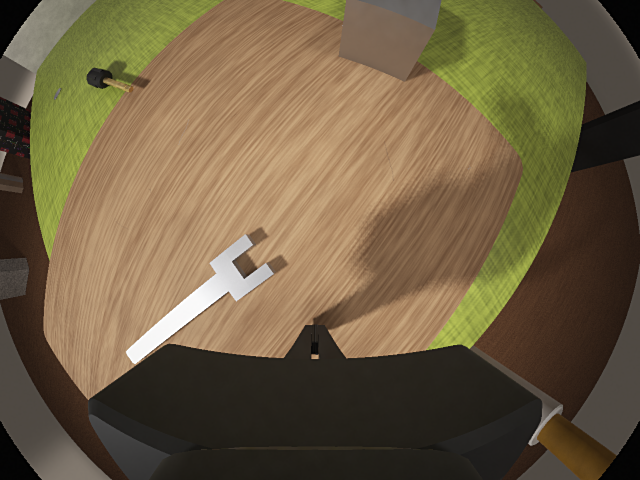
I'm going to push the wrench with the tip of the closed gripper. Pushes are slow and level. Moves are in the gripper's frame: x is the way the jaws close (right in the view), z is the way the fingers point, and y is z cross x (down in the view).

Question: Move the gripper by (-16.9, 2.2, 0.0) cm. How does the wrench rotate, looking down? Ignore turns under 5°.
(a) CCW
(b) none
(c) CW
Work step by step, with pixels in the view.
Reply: The push goes from (314, 330) to (133, 331).
In the view, it goes mostly left.
The center of mass is at (185, 312).
The push's line passes below the center of mass.
Pushing left, below the center of mass, turns it clockwise.
Answer: c
